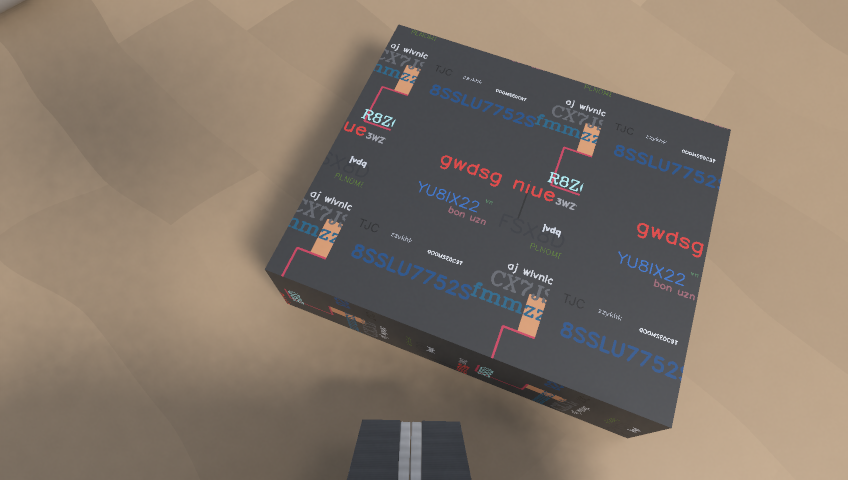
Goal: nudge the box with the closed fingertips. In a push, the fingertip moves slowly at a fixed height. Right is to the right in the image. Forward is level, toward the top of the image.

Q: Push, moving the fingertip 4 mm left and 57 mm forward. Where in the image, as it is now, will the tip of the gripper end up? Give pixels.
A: [397, 214]

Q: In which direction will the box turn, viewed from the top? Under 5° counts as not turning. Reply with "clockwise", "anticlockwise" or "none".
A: clockwise

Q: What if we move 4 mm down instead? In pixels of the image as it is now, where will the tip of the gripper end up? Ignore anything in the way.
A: [410, 444]
